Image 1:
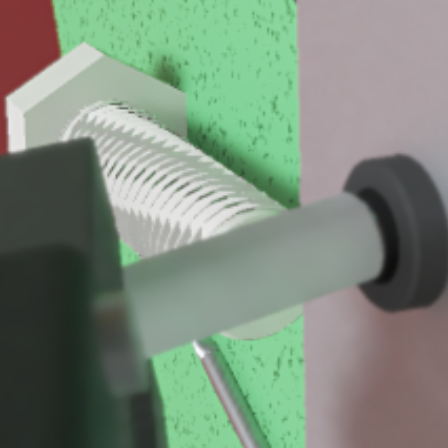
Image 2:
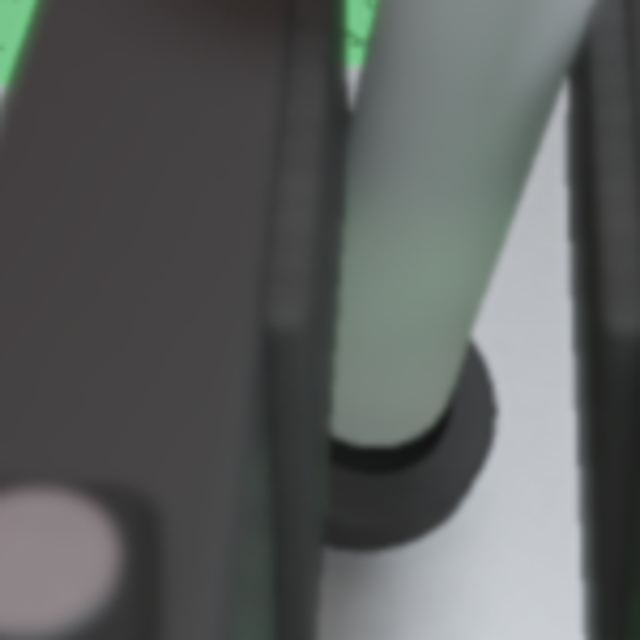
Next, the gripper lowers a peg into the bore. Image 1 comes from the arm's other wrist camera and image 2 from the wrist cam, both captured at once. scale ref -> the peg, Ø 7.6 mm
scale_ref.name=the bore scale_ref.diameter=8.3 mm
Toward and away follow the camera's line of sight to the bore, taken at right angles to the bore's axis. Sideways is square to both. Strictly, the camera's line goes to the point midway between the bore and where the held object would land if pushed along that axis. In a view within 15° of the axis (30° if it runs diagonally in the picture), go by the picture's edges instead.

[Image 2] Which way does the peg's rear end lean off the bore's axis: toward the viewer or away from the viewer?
Toward
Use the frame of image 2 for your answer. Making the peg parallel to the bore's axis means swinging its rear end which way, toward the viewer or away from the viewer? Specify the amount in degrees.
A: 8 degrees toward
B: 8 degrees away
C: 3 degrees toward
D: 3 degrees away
B
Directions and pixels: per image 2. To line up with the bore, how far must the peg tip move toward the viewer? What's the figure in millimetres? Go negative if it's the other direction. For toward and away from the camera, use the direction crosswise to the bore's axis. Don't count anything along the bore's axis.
0.6
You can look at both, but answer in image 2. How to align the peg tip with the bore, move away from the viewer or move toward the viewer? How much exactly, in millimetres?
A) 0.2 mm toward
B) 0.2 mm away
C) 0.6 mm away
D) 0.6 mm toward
D
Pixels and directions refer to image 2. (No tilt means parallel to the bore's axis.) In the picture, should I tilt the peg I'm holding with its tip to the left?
Yes
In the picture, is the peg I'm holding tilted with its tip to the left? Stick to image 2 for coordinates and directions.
No
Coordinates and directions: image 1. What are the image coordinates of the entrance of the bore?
x=374, y=236
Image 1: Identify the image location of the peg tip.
x=363, y=233
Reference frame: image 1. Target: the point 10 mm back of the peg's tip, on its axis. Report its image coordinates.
x=259, y=269
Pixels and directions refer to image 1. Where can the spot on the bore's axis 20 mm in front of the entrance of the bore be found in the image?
x=149, y=271
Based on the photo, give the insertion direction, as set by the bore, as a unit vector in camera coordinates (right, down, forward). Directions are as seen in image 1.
[0.96, -0.13, 0.25]
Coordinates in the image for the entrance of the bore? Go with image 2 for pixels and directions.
x=368, y=393
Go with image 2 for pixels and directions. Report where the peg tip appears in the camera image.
x=372, y=374
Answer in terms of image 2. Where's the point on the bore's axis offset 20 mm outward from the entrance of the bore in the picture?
x=478, y=178
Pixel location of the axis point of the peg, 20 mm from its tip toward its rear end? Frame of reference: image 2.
x=425, y=195
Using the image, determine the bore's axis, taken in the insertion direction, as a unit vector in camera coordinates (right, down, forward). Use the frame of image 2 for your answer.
[-0.26, 0.63, 0.73]
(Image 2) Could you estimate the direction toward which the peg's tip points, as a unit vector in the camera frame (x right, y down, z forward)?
[-0.14, 0.57, 0.81]
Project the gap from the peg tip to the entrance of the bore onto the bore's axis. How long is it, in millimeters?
0.6 mm
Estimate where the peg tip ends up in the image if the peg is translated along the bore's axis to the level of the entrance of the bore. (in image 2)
x=368, y=380
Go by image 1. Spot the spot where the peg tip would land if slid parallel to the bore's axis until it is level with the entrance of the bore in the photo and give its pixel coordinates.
x=370, y=232
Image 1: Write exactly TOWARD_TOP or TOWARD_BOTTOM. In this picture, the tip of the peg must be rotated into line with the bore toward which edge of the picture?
TOWARD_BOTTOM
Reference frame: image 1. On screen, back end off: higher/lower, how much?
Lower, 9°
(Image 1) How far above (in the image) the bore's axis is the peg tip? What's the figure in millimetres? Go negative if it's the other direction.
0.4
